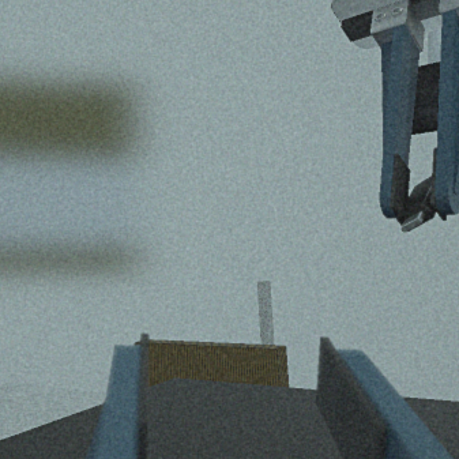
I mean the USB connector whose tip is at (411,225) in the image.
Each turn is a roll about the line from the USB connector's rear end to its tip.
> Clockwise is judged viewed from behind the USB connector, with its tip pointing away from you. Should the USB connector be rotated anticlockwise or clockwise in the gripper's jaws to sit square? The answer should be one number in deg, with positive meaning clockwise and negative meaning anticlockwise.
-26
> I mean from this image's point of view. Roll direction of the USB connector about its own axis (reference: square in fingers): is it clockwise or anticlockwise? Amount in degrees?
26° anticlockwise
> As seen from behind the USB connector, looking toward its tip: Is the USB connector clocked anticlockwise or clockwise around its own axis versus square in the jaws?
Clockwise
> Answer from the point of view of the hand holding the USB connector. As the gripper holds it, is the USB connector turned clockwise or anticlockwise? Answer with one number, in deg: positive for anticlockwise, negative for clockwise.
-26
